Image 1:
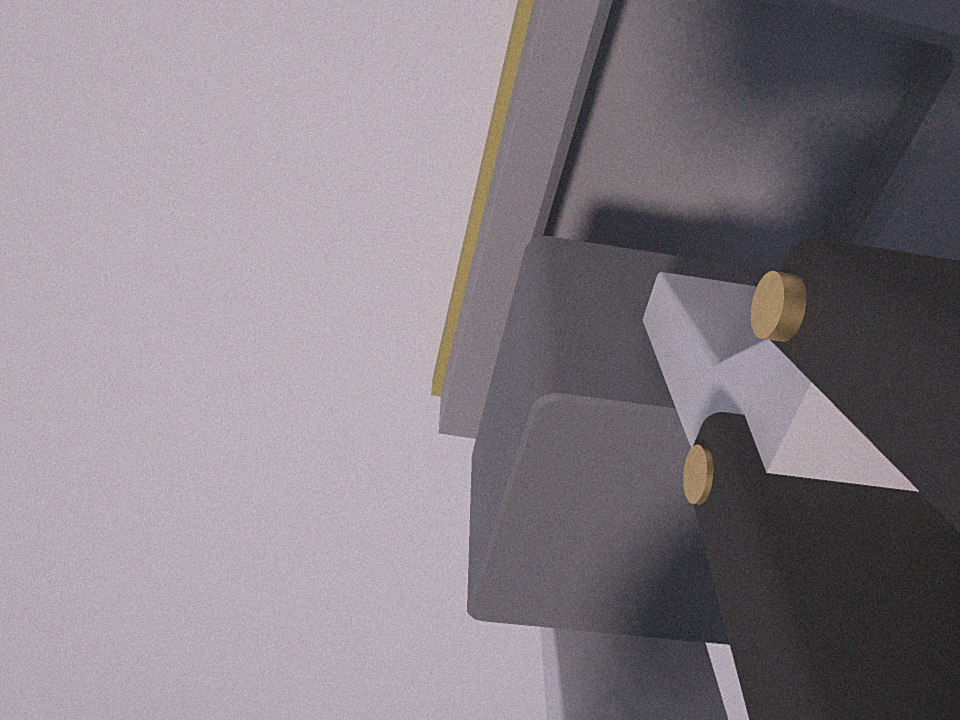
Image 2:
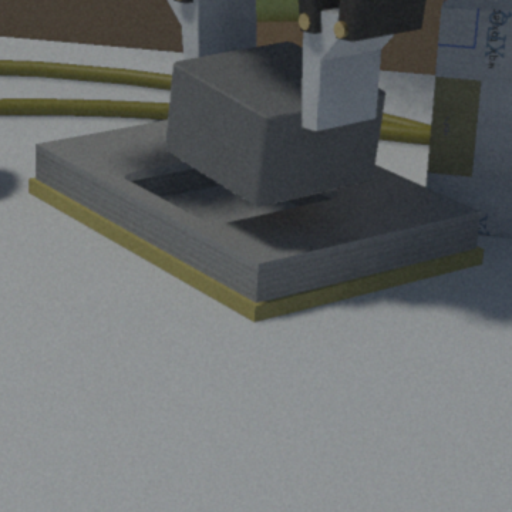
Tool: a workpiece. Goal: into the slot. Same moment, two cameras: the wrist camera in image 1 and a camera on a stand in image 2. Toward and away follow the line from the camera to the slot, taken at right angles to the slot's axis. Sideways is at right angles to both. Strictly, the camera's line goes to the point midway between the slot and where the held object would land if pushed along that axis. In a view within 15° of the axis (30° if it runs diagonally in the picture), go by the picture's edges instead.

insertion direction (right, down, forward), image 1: [-0.01, -0.62, 0.79]
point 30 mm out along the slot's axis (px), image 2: [235, 95]
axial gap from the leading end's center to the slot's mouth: 16.2 mm

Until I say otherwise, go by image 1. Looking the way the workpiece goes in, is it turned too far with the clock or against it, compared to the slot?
Against it

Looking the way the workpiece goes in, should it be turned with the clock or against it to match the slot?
With it
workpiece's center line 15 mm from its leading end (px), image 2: [274, 119]

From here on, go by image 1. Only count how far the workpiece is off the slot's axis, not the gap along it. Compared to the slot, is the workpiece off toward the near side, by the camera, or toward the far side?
Toward the far side, 17.2 mm.

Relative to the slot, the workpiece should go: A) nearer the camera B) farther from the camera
A
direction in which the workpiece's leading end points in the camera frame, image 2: [-0.10, 0.86, 0.51]

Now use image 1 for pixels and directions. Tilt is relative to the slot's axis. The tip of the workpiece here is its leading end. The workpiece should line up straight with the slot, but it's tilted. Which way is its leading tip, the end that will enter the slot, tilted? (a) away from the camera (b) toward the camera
b

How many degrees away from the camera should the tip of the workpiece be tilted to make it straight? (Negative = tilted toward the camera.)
4.5°
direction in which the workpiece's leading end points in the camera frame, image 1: [0.01, -0.69, 0.72]
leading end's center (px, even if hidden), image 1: [649, 383]
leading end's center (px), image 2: [268, 164]
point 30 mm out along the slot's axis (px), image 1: [792, 297]
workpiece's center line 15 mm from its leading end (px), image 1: [664, 461]
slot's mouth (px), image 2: [231, 185]
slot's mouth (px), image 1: [728, 185]
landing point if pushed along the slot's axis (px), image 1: [632, 321]
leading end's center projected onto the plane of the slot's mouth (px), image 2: [266, 214]

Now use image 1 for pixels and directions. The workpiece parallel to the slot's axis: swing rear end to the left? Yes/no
no

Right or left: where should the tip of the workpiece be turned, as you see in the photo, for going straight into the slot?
left
